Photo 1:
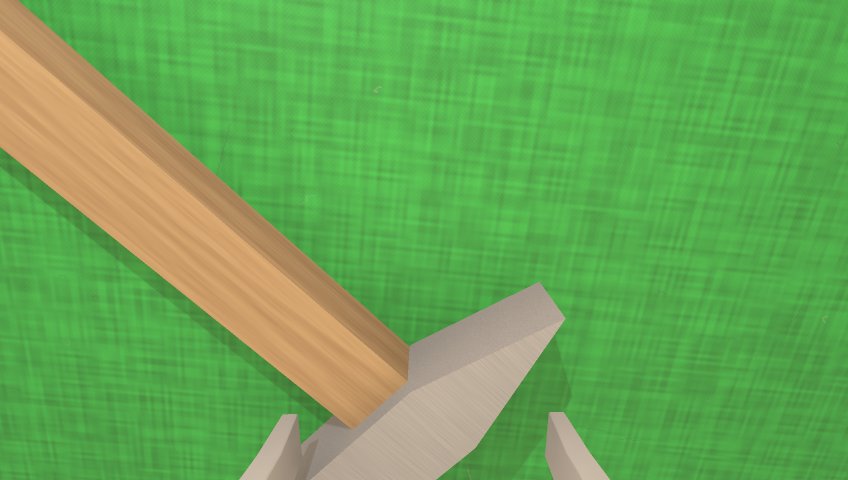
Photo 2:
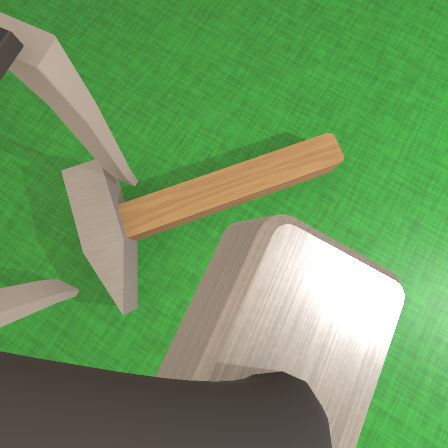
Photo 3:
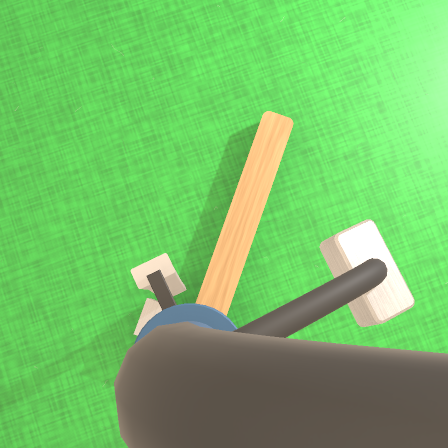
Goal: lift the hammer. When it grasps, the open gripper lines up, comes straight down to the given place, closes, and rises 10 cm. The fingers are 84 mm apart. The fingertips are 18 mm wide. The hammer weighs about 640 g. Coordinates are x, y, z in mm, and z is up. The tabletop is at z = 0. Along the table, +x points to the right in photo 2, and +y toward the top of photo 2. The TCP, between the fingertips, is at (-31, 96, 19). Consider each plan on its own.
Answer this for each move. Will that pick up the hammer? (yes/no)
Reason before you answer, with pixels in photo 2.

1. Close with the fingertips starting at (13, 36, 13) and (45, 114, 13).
Open fingertips: (155, 314) and (200, 210)
Their height above the table: 13 mm
Way in: a finger hits the hammer at (205, 210).
Answer: no

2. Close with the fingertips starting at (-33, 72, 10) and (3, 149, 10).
Open fingertips: (97, 264) and (149, 168)
Their height above the table: 10 mm
Way in: a finger hits the hammer at (95, 271).
Answer: no
